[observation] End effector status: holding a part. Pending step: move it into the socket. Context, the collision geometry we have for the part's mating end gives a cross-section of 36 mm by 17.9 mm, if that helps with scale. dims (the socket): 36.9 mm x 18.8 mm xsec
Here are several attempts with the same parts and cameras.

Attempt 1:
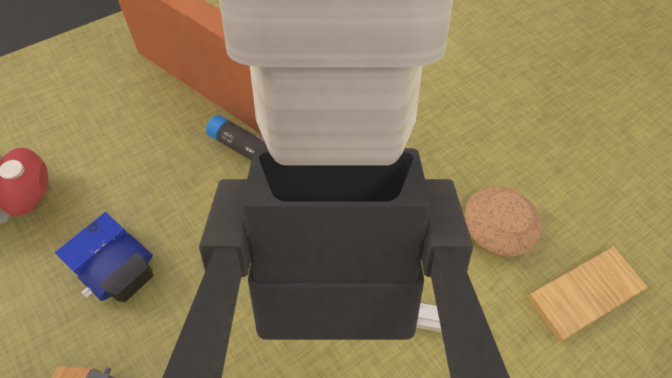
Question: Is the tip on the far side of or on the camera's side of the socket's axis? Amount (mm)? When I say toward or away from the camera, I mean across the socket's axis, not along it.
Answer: 0.0 mm
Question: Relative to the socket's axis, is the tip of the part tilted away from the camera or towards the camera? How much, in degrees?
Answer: 0°
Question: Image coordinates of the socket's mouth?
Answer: [336, 175]
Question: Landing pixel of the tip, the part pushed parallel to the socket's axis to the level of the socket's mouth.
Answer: [336, 175]

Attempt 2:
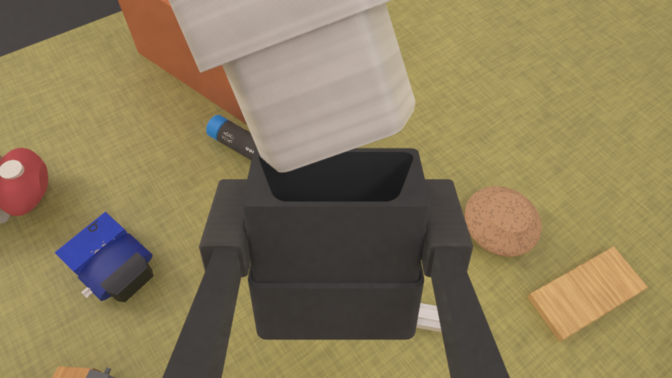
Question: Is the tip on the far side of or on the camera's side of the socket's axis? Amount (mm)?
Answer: Camera's side, 4.0 mm
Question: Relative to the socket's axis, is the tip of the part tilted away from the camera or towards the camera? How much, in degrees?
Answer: Towards, 20°
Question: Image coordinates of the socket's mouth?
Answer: [336, 175]
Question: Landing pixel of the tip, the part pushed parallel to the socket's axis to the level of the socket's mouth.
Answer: [339, 185]

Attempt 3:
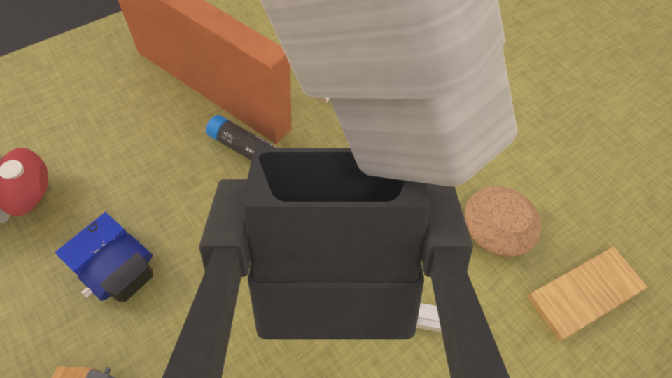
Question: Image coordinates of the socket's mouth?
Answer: [336, 175]
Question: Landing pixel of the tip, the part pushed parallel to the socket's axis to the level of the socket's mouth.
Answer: [422, 176]

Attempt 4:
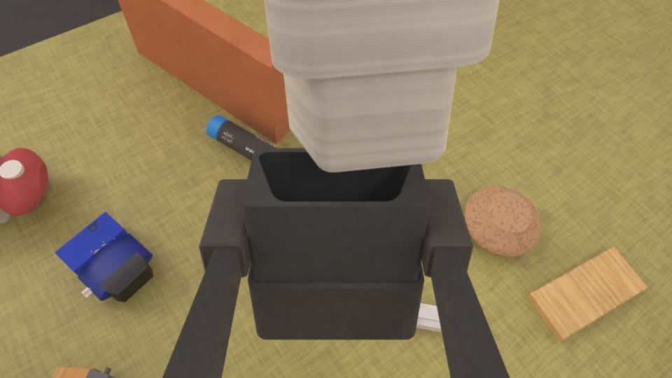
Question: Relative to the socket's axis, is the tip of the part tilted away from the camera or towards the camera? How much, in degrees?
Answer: Away, 2°
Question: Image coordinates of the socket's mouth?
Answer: [336, 175]
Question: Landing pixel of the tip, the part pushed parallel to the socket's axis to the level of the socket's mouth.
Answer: [373, 175]

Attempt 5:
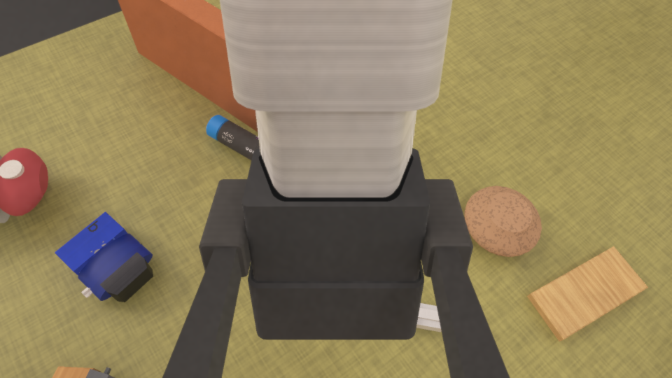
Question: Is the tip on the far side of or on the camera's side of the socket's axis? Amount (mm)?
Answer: Far side, 0.4 mm
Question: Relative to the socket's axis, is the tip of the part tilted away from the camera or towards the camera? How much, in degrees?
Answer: 0°
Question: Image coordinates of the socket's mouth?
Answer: [336, 175]
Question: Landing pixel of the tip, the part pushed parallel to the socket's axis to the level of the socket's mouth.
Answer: [336, 174]

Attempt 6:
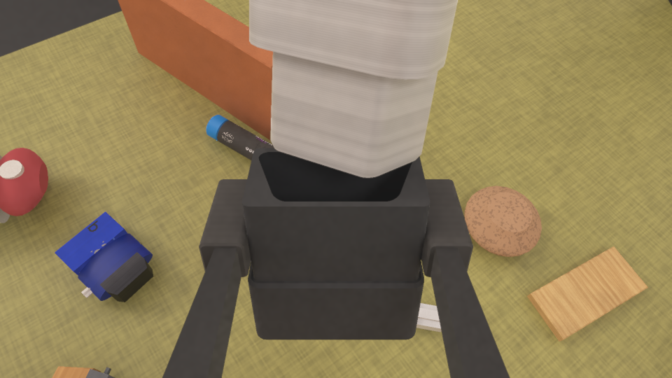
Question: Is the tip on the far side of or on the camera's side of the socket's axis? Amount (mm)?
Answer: Far side, 4.3 mm
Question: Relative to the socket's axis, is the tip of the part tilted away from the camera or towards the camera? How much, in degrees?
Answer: Towards, 9°
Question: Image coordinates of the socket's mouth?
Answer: [336, 175]
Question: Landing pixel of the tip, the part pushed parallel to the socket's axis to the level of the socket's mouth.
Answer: [335, 164]

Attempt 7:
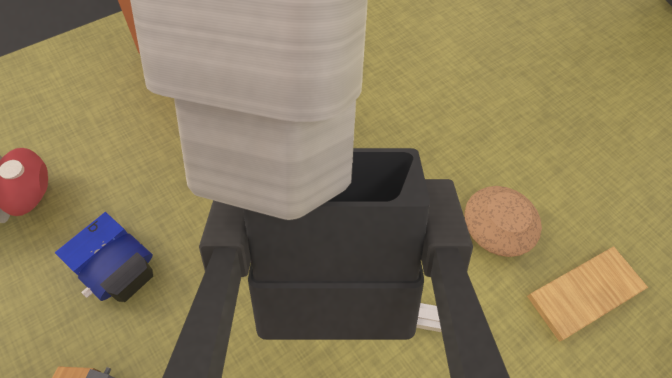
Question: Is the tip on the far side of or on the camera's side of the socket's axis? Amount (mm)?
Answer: Camera's side, 5.2 mm
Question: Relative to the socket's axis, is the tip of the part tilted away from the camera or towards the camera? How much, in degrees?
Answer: Towards, 6°
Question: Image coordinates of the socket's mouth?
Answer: [336, 175]
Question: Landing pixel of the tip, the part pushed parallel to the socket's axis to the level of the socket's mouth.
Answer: [260, 193]

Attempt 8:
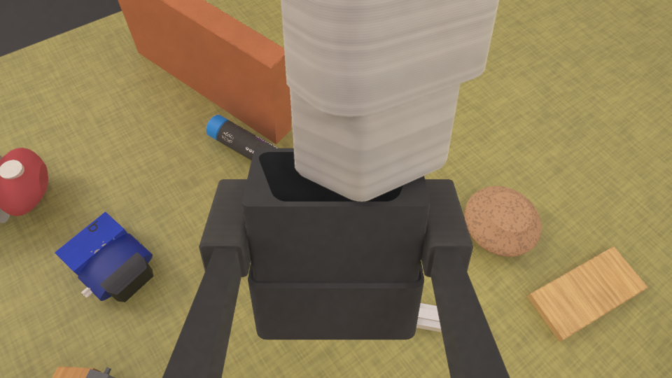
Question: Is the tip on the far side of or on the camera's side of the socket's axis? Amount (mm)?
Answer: Far side, 1.6 mm
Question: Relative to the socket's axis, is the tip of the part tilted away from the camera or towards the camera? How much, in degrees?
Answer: 0°
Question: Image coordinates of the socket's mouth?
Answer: [336, 175]
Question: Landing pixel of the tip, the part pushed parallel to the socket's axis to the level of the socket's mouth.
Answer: [380, 172]
